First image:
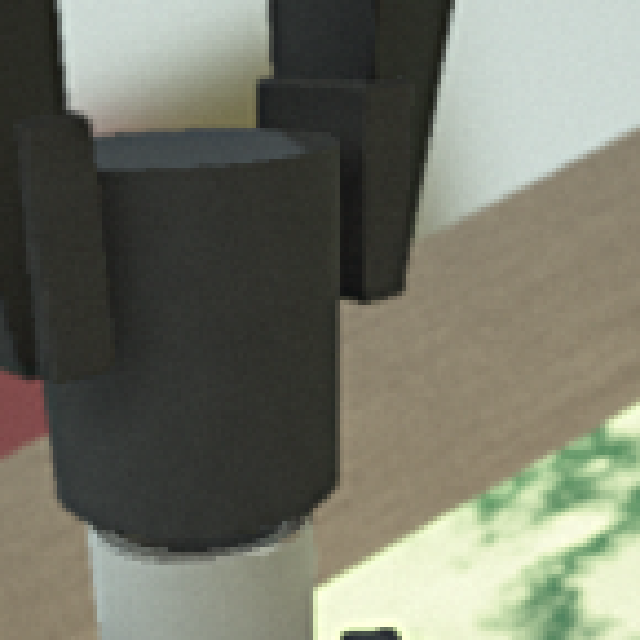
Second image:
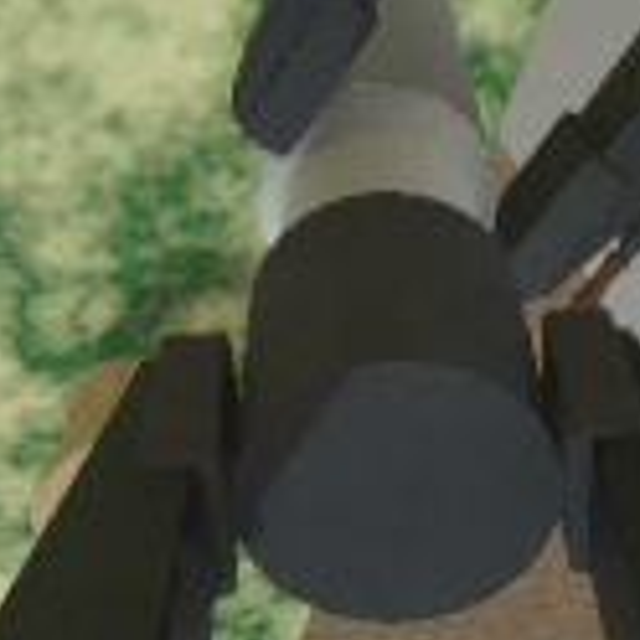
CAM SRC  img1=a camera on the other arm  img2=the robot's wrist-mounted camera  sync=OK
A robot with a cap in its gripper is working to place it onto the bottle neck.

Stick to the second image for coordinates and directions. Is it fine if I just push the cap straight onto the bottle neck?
Yes. It's lined up and straight, so guide it straight on.
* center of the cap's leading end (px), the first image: (198, 482)
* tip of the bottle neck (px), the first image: (200, 512)
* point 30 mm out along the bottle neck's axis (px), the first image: (174, 123)
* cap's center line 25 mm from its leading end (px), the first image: (177, 158)
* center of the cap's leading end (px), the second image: (385, 312)
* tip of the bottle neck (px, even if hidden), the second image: (384, 296)
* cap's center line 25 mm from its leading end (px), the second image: (397, 493)
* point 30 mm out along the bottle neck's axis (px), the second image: (398, 514)
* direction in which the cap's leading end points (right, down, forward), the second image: [-0.06, -0.53, 0.84]
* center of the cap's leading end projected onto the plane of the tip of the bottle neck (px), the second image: (384, 296)
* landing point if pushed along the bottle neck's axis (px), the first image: (200, 512)
